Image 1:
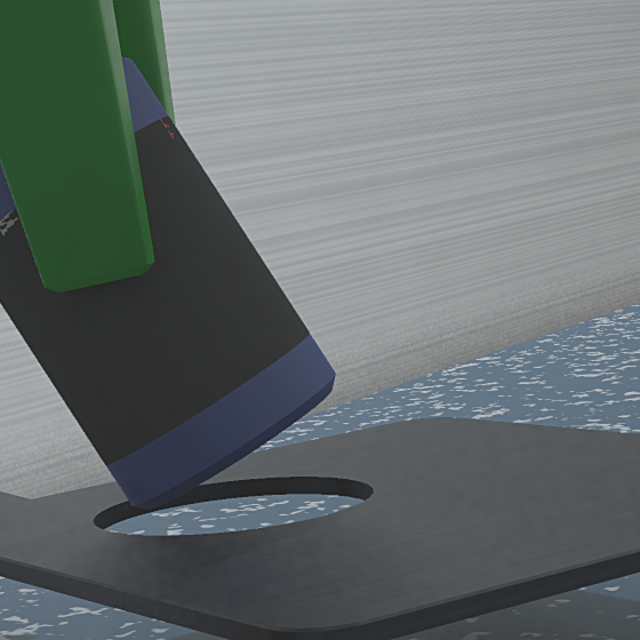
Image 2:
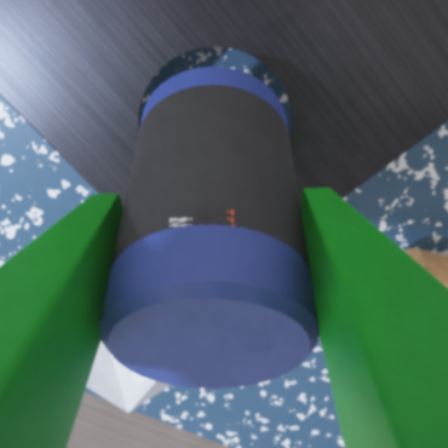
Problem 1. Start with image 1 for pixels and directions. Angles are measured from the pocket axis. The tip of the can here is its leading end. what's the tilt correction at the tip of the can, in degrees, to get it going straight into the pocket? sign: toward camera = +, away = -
-3°

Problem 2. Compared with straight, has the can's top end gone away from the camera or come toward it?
Away

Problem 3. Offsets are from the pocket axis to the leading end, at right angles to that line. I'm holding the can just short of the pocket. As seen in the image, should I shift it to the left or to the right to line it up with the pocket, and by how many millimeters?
To the left, 2 mm

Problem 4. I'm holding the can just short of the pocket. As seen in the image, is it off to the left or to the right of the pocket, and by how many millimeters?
To the right, 2 mm

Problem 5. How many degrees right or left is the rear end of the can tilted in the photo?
26° left.

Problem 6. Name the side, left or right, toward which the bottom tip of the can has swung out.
right
